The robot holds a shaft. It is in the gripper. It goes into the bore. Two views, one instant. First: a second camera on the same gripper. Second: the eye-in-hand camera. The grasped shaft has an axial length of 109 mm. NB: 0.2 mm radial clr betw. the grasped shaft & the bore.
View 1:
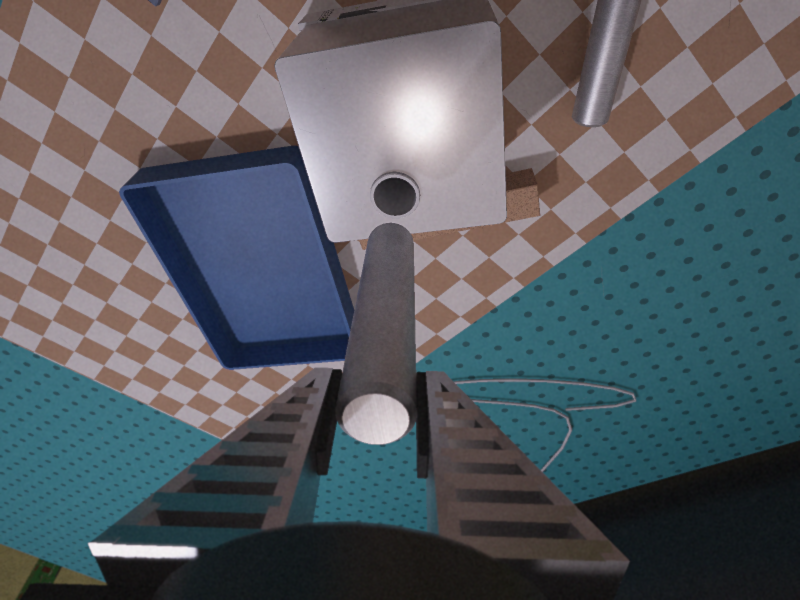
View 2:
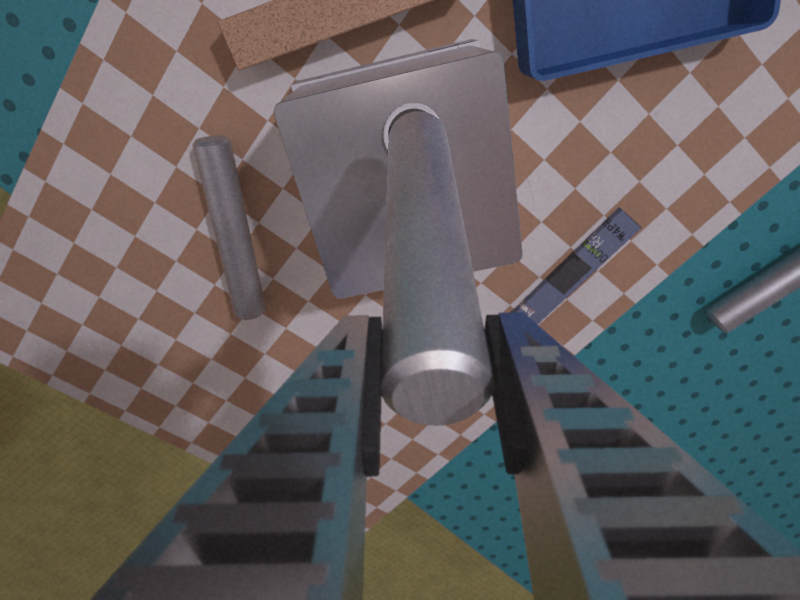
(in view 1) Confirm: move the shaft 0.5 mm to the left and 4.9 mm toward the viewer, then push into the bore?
Not yet. Tilt the shaft's rear end 12 deg away from the viewer, pivoting on its tip. Then make that move, and slide it straight in.
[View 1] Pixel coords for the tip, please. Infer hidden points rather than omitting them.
[390, 242]
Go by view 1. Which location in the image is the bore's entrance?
[394, 197]
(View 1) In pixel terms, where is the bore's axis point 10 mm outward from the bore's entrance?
[393, 208]
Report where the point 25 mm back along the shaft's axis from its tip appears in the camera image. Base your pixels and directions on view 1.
[388, 267]
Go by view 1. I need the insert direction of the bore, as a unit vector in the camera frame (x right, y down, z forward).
[0.05, -0.65, 0.76]
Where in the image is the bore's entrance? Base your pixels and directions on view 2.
[413, 135]
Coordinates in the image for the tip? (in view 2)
[417, 138]
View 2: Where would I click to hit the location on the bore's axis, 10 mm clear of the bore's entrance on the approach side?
[414, 140]
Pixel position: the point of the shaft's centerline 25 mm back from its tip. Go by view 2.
[420, 172]
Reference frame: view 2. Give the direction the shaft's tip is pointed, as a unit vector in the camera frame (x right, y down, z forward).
[-0.01, -0.66, 0.75]
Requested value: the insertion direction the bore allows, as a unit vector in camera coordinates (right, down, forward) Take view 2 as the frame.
[-0.03, -0.49, 0.87]
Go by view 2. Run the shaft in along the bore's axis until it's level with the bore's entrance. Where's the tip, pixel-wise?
[412, 122]
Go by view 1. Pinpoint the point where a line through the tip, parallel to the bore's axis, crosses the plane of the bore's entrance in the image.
[394, 206]
